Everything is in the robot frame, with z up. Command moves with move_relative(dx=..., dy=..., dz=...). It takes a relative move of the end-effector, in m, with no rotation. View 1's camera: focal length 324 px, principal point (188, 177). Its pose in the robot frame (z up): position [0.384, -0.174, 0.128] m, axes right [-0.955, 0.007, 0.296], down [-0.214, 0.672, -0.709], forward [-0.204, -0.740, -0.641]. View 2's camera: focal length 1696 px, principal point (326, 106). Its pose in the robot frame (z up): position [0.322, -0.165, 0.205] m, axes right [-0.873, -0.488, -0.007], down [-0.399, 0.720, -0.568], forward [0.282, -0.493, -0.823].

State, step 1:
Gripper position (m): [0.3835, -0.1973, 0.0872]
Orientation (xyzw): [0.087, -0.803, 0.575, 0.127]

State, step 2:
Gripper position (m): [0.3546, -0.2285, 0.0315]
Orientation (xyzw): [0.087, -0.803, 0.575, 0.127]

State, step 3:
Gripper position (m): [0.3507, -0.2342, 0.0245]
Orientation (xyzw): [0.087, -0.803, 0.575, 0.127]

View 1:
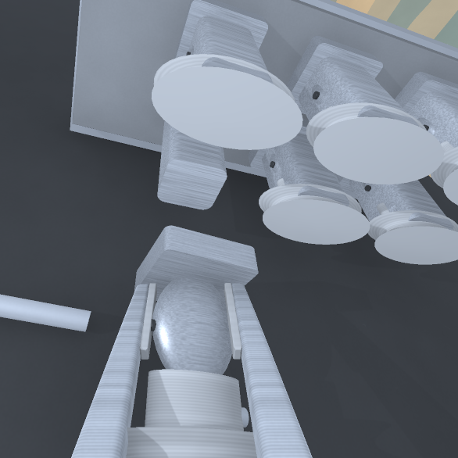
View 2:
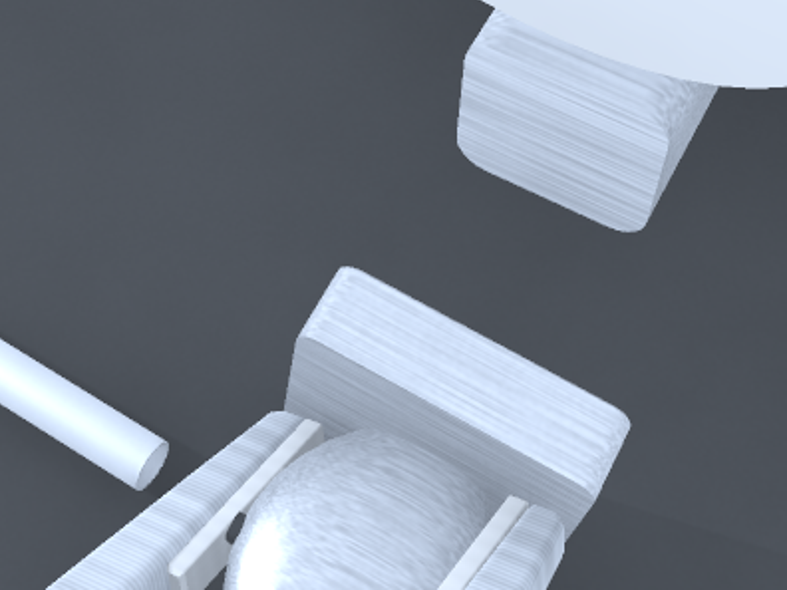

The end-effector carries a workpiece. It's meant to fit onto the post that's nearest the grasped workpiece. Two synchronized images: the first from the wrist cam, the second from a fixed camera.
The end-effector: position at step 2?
[0.3546, -0.2285, 0.0315]
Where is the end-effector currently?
[0.3507, -0.2342, 0.0245]
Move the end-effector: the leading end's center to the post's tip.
move_relative(dx=0.0033, dy=-0.0305, dz=0.0095)
